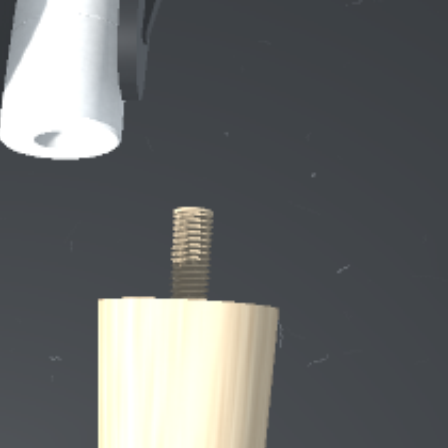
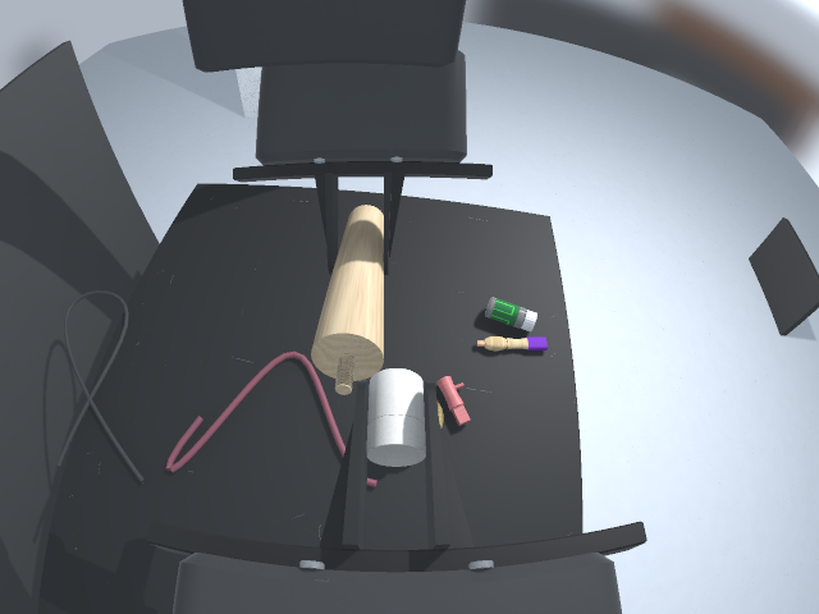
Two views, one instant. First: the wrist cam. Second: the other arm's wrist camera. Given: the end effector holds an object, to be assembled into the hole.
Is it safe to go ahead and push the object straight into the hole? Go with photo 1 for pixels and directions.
No. Swing the object's back end 4 degrees toward the viewer, pivoting on its tip. Move the object 19.2 mm to the left and 12.5 mm toward the viewer. Then push it straight in.
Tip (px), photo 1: [193, 210]
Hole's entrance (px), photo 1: [59, 140]
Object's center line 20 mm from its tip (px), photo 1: [186, 342]
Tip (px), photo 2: [343, 390]
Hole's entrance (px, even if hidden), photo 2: [396, 382]
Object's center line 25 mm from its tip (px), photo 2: [349, 337]
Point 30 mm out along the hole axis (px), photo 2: [396, 310]
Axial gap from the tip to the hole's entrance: 5.8 mm
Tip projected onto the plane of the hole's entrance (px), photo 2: [342, 405]
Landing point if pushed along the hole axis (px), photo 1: [195, 174]
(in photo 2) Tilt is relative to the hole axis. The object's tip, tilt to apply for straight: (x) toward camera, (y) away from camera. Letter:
y
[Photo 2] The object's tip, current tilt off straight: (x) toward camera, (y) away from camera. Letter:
x
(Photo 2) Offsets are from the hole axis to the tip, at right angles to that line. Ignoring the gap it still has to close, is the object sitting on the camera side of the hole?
No
